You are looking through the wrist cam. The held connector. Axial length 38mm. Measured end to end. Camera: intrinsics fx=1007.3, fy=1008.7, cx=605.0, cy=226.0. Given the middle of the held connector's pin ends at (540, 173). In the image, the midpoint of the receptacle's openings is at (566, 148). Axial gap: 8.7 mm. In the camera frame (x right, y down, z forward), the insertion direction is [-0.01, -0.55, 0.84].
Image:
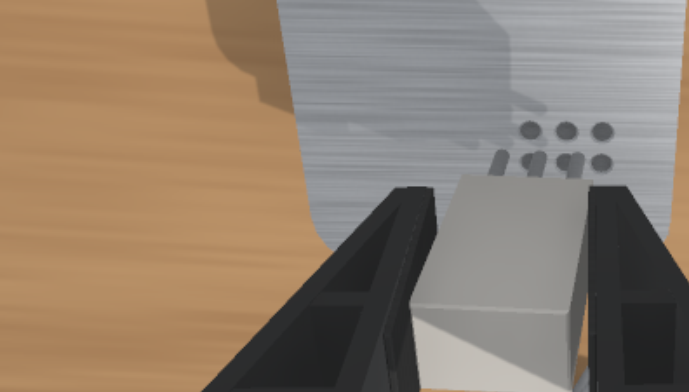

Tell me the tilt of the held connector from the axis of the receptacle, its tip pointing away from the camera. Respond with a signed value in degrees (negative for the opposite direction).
+1

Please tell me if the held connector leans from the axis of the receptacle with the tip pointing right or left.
Right

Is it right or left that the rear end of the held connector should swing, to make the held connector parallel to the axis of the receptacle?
Right

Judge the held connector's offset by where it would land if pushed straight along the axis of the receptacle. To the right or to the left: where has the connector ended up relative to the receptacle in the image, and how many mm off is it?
To the left, 3.3 mm

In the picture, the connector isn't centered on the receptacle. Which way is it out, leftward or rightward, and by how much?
Leftward, 3.3 mm

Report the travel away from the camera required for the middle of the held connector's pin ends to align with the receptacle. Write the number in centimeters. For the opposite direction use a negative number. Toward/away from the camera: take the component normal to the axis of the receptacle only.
+0.06

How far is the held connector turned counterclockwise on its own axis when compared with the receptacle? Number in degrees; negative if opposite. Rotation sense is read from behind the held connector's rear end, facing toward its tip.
+1

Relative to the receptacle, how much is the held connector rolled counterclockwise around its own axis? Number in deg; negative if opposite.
+1

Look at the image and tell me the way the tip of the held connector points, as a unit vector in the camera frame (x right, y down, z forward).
[0.08, -0.52, 0.85]

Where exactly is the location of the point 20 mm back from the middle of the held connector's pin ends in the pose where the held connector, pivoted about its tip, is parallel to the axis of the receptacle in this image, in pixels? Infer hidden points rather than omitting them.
(533, 259)

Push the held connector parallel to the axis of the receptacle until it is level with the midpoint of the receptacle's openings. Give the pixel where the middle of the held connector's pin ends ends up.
(543, 143)

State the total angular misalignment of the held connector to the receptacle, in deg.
5
